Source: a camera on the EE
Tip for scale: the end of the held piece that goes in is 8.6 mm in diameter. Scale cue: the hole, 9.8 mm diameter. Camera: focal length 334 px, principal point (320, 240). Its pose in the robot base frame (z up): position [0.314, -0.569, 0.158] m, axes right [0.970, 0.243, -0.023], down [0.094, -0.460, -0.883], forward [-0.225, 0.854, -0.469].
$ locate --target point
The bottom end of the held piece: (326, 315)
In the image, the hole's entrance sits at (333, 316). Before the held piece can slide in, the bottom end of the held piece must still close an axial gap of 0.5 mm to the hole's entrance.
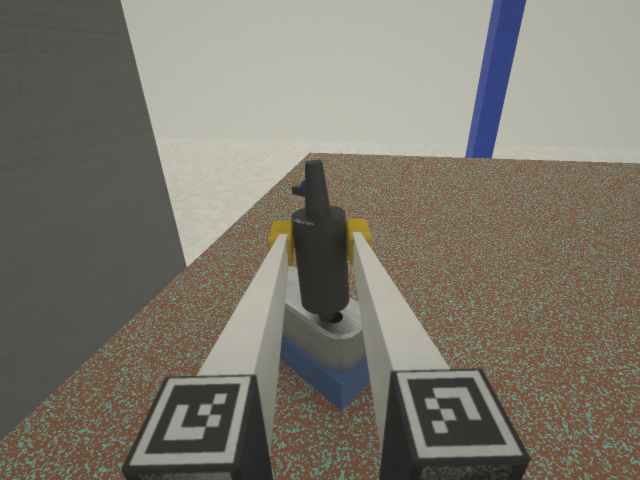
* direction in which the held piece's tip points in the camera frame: [0.08, 0.90, 0.42]
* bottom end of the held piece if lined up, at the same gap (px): (333, 316)
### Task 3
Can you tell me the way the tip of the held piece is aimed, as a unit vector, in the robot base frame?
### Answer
[0.07, -0.04, -1.00]
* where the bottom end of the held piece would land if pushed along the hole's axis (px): (326, 316)
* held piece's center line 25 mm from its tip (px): (323, 273)
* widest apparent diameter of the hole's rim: 19 px
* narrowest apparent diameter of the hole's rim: 13 px
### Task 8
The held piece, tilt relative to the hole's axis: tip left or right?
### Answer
right
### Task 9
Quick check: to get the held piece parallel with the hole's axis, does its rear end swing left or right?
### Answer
right
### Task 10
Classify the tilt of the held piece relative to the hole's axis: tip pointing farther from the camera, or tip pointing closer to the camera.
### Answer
closer
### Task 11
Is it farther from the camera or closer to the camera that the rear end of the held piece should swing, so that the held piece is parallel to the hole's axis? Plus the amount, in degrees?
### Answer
3.0° closer
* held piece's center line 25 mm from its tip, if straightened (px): (325, 274)
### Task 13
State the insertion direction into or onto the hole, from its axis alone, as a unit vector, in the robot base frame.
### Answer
[0.00, 0.00, -1.00]
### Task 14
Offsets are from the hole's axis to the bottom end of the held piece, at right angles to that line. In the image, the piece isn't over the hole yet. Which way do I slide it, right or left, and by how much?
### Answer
Right, 3 mm
